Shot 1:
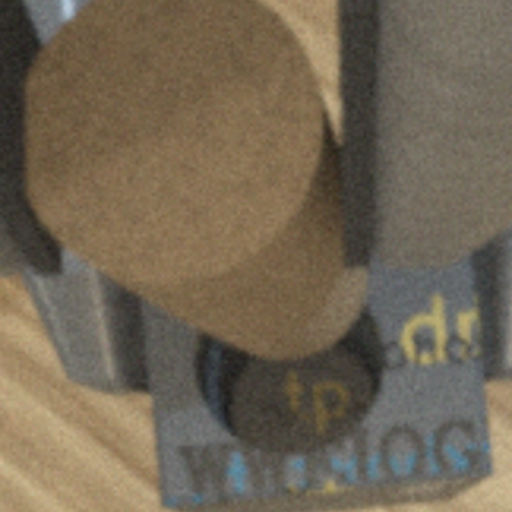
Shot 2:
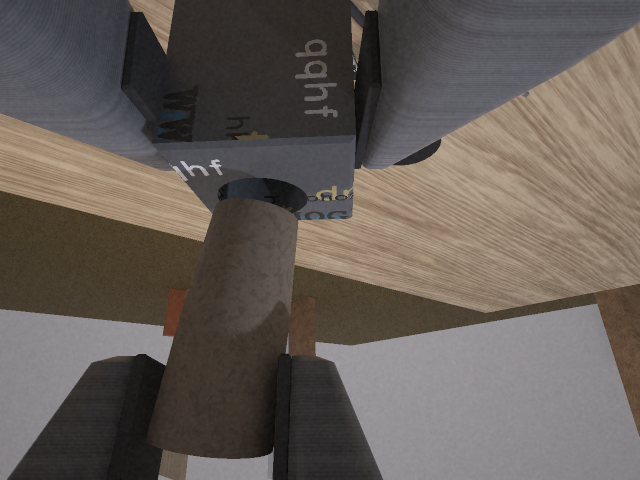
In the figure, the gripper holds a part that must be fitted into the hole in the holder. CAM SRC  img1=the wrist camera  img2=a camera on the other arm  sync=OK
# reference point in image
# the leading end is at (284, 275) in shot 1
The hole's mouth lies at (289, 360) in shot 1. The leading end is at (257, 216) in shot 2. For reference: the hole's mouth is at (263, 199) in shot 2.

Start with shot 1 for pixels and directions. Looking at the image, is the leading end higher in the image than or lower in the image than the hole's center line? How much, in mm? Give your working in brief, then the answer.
Leading end at (284, 275), hole at (289, 360)
Gap along the axis ≈ 6.7 mm
Pushed straight in, it lands at (288, 292)
Its miss has a component of 67.8 px toward the top of the picture
Scale that way ≈ 10.22 px/mm
Offset = 67.8 / 10.22 = 6.6 mm
Answer: 6.6 mm higher

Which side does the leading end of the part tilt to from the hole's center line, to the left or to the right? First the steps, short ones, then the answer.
Leading end at (284, 275)
30 mm back along its center line: (200, 169)
If it were straight, that would be at (260, 168)
The difference has a component of 61.1 px to the left
At about 15.09 px/mm, that's 61.1 / 15.09 = 4.0 mm
Its back end leans asin(4.0 / 30) = 8° that way, so its leading end points to the right
Answer: Right
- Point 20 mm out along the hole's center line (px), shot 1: (277, 318)
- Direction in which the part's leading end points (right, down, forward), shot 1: [0.12, 0.05, 0.99]
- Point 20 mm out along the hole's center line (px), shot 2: (258, 294)
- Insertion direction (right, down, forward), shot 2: [0.00, -0.95, 0.32]
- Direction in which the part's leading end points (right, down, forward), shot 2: [0.13, -0.94, 0.33]
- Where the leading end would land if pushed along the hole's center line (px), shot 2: (258, 184)

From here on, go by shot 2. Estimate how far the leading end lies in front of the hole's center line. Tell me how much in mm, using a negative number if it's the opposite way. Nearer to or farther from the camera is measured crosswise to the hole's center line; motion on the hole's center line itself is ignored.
6.6

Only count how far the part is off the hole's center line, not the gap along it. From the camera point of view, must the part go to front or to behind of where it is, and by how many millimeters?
To behind, 6.6 mm
